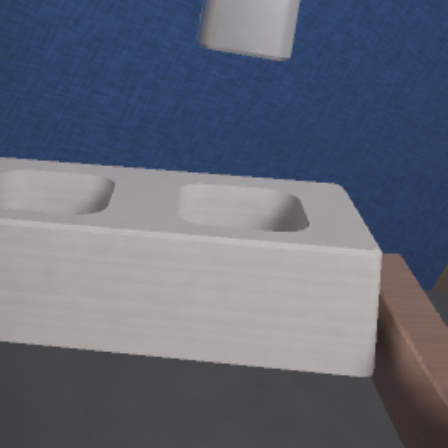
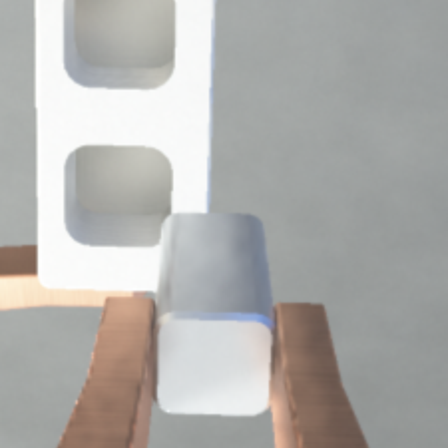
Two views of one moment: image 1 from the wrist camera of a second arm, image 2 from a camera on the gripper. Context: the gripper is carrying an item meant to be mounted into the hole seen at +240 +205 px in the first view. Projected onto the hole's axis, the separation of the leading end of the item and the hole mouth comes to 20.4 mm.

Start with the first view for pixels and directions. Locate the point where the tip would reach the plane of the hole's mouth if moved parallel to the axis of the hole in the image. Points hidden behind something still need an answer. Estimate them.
[233, 173]

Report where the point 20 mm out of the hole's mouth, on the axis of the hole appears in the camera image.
[248, 67]

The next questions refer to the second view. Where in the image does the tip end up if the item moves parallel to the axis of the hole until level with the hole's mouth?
[212, 198]

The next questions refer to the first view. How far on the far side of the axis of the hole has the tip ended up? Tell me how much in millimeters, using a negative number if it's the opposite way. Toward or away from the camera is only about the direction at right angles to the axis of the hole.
+15.6

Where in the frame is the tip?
[241, 49]

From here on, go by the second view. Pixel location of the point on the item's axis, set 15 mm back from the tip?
[213, 320]

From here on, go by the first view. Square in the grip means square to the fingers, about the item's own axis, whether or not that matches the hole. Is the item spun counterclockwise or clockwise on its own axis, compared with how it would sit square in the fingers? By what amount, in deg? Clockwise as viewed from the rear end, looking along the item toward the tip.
0.0°

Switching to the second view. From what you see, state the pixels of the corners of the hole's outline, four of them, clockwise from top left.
[63, 143], [173, 146], [171, 249], [63, 245]

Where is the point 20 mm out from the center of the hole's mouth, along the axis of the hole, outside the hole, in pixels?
[103, 251]

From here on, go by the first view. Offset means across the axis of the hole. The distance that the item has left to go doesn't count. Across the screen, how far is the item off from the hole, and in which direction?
1.3 mm to the left

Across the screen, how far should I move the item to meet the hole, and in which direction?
1.3 mm to the right

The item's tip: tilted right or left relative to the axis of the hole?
left

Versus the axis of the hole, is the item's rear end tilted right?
yes

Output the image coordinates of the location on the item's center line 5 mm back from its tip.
[246, 19]

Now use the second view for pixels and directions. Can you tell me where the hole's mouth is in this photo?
[117, 196]

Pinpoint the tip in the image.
[212, 255]
